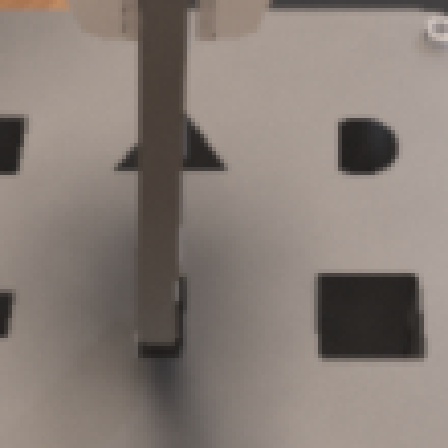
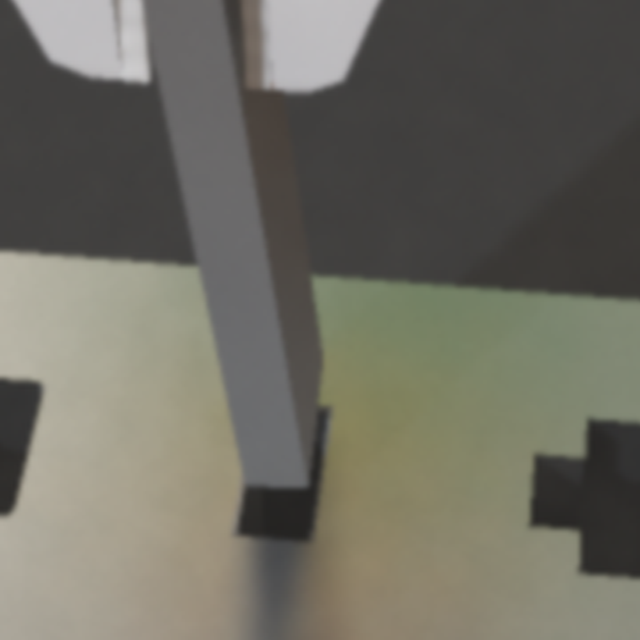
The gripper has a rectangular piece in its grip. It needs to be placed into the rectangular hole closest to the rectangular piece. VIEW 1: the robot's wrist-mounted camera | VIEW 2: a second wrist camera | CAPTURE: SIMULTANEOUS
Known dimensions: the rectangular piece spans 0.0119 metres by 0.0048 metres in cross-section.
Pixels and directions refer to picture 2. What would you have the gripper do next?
Tilt the rectangular piece's upper end 5° right and 5° farther from the camera, pivoting on its tip. Shift the rectangular piece 2 mm closer to the camera. Then slide it straight in.

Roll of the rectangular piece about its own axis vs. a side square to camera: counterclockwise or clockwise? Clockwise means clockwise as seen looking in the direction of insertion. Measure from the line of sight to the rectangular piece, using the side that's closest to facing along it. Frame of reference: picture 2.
Clockwise
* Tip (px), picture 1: [158, 306]
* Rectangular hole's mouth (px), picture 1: [161, 314]
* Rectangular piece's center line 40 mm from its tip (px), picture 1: [164, 61]
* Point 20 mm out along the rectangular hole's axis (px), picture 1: [152, 216]
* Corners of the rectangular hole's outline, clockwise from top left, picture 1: [142, 274], [185, 274], [181, 356], [135, 356]
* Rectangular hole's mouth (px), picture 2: [283, 469]
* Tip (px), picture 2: [285, 420]
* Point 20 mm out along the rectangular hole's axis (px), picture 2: [276, 299]
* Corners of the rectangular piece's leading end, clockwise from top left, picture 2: [263, 356], [324, 358], [307, 487], [244, 485]
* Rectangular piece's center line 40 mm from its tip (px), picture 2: [222, 77]
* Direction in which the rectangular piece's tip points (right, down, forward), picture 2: [0.07, 0.61, 0.79]
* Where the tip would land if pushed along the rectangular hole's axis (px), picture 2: [286, 452]
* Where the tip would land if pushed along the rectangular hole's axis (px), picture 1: [160, 325]
